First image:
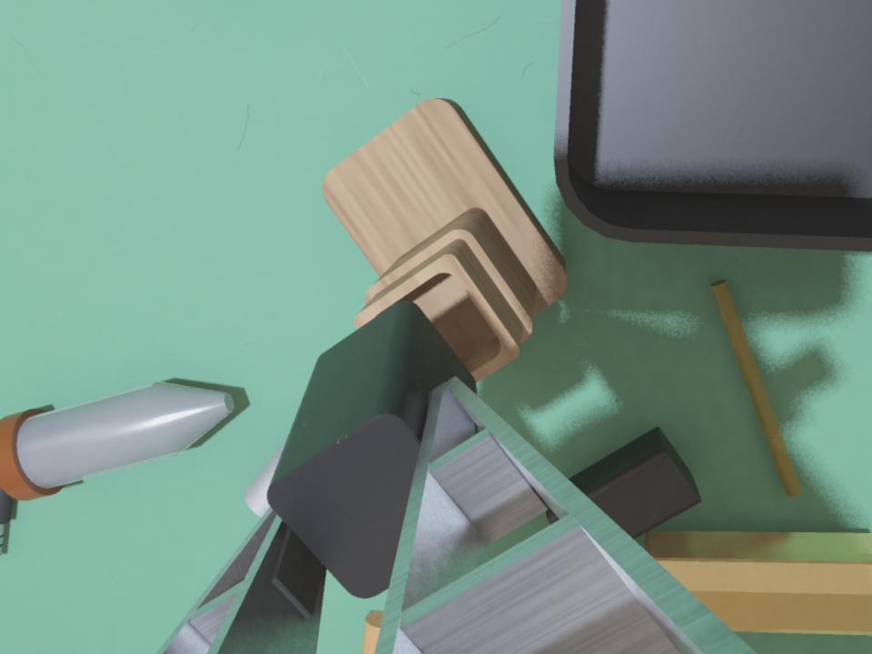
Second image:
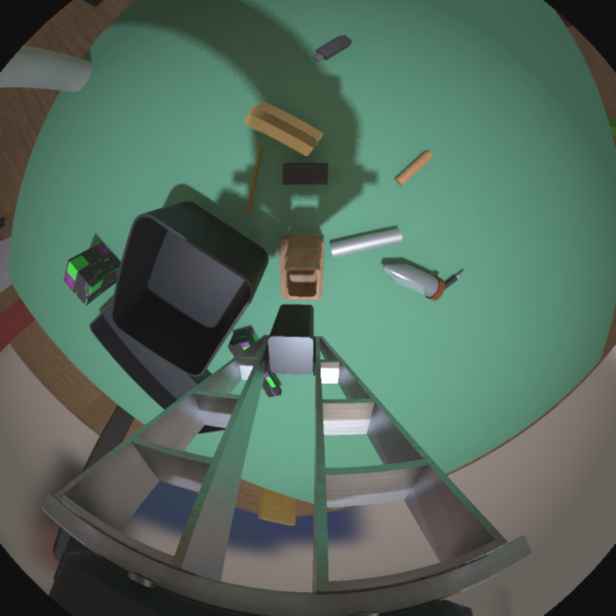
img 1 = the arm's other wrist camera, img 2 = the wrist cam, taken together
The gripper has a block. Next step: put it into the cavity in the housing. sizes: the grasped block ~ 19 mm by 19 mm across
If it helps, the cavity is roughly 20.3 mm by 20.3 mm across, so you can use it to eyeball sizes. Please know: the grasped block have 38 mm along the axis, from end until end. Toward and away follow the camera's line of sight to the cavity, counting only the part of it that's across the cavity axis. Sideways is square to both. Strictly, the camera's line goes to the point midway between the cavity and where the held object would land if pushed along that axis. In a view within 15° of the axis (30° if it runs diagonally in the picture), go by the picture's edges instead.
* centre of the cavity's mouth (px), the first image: [435, 336]
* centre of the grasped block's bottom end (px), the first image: [396, 374]
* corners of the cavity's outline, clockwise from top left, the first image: [365, 322], [447, 266], [507, 350], [424, 403]
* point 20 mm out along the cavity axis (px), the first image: [420, 365]
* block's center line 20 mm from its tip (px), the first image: [386, 436]
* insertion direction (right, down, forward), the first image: [0.13, -0.25, 0.96]
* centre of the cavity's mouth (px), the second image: [302, 283]
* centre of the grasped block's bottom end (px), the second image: [296, 320]
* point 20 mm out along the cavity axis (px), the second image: [301, 296]
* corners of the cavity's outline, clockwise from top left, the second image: [287, 270], [317, 270], [316, 296], [288, 296]
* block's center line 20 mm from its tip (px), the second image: [294, 336]
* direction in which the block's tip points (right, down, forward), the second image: [0.02, -0.36, 0.93]
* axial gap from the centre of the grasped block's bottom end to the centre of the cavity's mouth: 40.2 mm
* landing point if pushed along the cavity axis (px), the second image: [299, 289]
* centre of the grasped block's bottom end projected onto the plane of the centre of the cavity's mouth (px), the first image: [432, 313]
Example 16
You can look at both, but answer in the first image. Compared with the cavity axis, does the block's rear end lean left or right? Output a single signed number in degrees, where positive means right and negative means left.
8.5
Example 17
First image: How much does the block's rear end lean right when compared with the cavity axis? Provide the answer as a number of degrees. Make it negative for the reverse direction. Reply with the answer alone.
8.5
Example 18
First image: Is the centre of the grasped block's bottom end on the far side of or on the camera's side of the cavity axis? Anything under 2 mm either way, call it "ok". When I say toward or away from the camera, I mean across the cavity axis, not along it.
camera's side
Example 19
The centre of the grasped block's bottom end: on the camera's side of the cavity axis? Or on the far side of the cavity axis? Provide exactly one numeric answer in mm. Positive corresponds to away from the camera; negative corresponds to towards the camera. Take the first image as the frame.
-3.9
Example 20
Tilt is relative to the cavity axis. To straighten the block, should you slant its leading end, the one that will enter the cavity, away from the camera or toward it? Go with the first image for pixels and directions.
away
